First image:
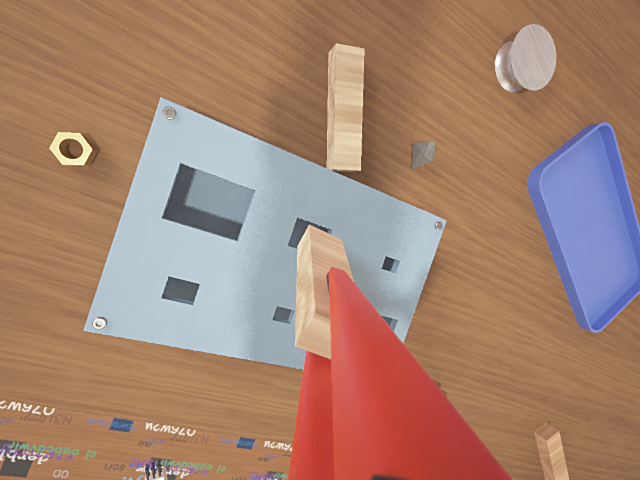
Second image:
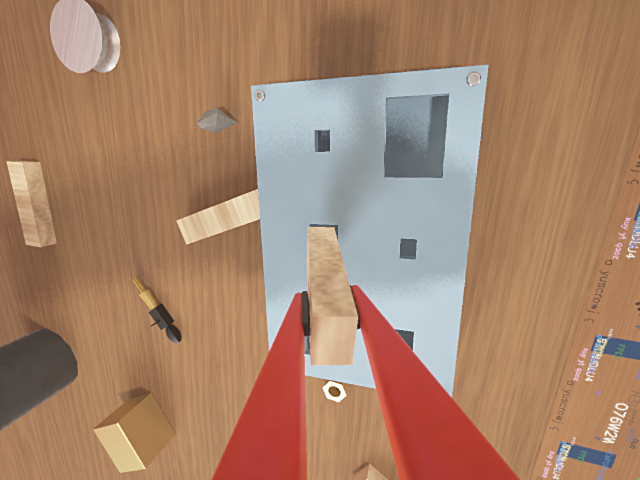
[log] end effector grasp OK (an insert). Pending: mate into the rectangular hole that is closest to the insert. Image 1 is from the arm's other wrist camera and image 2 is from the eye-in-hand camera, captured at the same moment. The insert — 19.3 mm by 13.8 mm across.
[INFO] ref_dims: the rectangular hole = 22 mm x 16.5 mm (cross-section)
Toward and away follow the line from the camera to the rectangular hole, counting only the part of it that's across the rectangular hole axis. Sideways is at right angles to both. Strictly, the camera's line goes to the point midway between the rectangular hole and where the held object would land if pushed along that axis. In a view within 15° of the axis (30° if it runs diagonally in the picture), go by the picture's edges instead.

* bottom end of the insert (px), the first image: (319, 243)
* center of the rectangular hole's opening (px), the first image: (310, 237)
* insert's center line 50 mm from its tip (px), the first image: (326, 295)
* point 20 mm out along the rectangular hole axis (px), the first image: (322, 242)
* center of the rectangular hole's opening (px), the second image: (323, 243)
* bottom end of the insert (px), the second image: (320, 244)
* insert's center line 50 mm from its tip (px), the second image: (327, 296)
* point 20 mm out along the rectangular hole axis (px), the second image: (312, 253)
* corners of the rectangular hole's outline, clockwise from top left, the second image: (309, 223), (337, 225), (338, 263), (310, 260)
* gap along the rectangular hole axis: 9.9 mm
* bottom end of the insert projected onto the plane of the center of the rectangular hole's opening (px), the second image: (325, 239)
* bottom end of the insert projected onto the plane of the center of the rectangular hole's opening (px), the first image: (313, 240)

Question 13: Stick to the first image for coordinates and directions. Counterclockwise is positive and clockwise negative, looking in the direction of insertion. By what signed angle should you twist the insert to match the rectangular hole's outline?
+5°

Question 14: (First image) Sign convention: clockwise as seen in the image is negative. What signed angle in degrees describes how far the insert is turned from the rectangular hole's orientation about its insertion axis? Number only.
-5

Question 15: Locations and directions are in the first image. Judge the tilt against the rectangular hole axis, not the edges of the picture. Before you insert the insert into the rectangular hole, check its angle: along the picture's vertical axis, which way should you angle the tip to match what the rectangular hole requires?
Down

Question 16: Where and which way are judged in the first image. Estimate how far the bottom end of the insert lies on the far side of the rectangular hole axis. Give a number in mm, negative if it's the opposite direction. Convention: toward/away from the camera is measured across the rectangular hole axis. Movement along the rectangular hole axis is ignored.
2.5

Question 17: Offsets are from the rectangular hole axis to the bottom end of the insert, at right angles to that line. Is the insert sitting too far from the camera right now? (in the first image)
Yes

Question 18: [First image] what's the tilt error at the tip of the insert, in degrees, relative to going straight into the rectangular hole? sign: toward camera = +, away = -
-8°

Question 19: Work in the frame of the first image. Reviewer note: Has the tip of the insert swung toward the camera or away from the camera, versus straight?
The tip has swung 8° away from the camera.

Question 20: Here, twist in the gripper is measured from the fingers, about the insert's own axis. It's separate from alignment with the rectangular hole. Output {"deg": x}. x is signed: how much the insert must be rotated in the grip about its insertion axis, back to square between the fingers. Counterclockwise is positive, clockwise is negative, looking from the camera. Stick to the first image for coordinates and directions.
{"deg": 9}

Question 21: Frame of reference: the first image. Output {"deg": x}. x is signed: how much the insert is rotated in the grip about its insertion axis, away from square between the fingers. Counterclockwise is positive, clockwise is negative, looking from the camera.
{"deg": -9}

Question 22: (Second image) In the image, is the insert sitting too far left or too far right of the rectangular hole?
Right

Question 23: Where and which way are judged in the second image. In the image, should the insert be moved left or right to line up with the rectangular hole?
Left
